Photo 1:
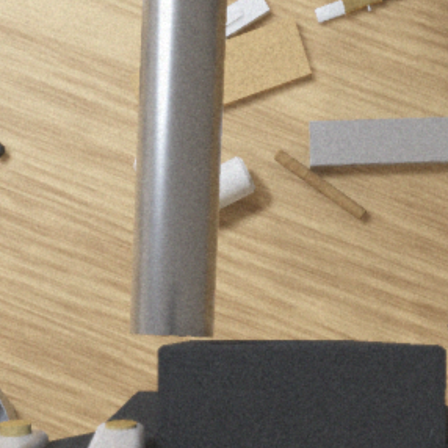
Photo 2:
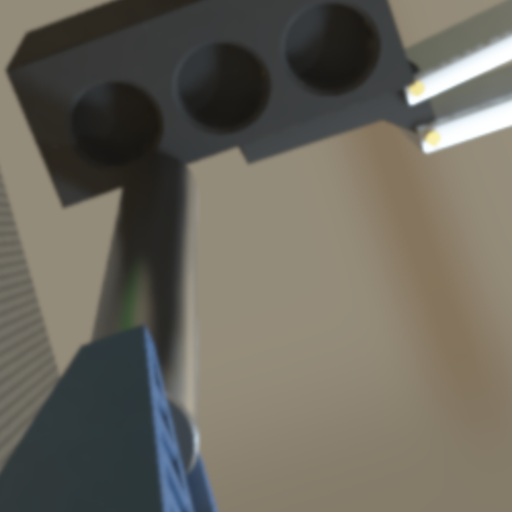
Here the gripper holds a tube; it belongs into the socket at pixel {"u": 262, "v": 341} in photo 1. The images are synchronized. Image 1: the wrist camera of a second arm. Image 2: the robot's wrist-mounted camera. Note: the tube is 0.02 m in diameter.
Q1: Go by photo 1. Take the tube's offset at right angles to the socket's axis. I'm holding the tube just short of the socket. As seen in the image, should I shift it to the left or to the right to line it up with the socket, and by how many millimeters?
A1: To the right, 20 mm
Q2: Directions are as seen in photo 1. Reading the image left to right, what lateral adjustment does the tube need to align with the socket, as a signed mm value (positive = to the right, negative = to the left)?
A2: +20 mm
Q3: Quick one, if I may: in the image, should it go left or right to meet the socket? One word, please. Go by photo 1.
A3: right
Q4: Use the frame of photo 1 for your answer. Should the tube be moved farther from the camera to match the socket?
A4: No
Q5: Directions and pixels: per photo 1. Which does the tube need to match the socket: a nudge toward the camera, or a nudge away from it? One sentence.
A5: It needs a nudge toward the camera.
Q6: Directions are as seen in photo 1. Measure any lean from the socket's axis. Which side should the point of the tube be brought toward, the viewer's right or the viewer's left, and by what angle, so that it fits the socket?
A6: The viewer's right, 2°
